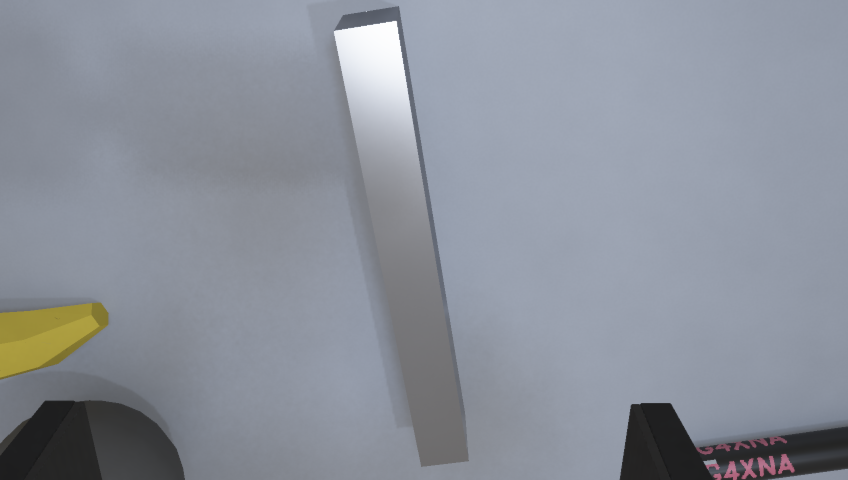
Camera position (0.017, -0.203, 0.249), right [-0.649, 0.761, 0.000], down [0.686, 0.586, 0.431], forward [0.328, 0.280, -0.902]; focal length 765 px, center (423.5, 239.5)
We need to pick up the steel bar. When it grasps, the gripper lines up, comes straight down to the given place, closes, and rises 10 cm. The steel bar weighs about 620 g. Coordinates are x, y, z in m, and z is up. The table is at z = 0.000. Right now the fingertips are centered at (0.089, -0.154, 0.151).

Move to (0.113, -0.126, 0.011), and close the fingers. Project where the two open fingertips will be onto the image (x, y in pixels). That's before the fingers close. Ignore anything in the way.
(288, 263) and (533, 264)

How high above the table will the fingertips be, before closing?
0.011 m

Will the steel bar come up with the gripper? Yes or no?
Yes

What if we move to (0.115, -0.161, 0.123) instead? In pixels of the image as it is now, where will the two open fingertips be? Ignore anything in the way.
(60, 420) and (477, 422)

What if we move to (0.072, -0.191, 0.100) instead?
(81, 145) and (501, 147)

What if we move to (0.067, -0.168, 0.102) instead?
(185, 196) and (600, 198)
